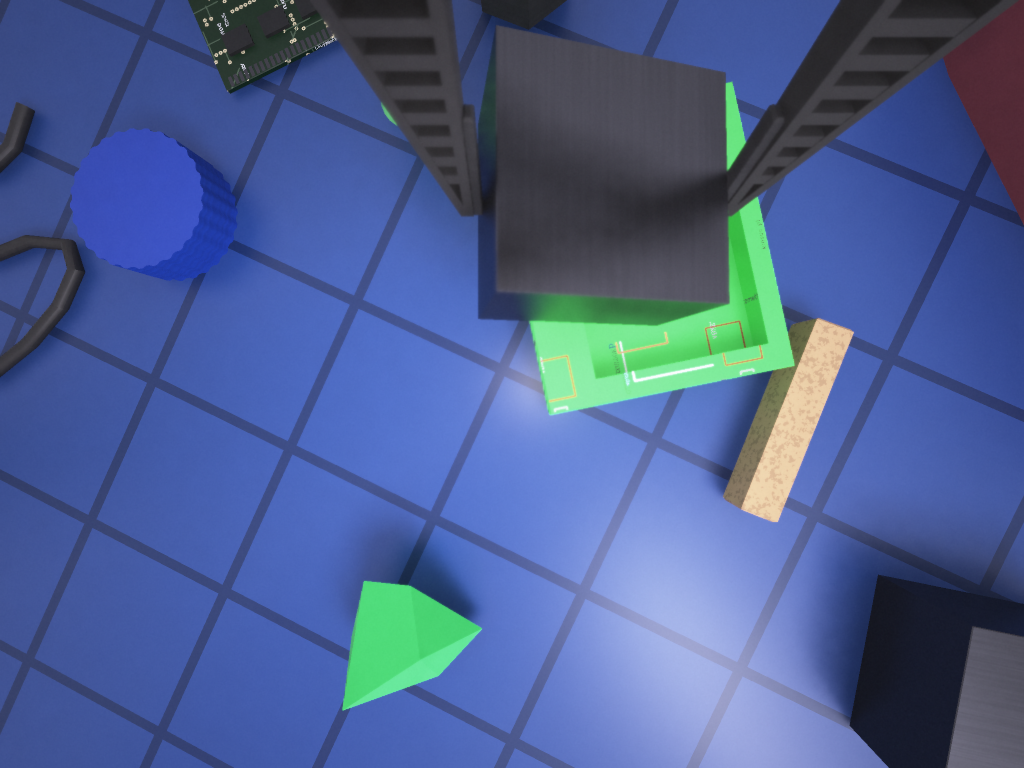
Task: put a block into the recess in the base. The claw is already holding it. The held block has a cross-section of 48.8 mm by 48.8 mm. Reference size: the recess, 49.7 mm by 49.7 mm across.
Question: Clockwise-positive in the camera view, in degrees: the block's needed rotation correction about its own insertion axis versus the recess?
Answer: -12°

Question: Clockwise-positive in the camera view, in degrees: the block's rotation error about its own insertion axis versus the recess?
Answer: 12°

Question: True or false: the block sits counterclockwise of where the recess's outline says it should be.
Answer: False.

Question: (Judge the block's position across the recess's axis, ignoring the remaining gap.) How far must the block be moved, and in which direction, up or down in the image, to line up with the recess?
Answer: 9 mm down

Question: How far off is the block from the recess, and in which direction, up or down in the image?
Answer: 9 mm up

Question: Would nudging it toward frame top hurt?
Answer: Yes

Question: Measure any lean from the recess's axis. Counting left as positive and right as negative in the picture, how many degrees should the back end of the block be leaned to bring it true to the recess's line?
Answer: 15°

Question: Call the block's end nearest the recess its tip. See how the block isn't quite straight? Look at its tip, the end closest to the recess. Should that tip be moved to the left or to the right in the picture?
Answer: Right

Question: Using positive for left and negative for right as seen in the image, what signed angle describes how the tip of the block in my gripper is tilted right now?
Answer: 15°

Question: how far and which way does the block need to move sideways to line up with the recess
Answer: 28 mm right

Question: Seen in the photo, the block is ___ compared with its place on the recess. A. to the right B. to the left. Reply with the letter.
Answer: B

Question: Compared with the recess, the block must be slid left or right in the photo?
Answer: Right
